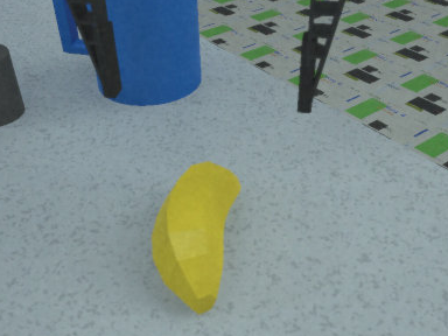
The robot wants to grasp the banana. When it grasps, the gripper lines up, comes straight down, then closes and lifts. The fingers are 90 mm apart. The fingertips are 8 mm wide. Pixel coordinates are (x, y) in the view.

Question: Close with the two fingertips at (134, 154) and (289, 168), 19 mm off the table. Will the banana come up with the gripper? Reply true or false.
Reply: false
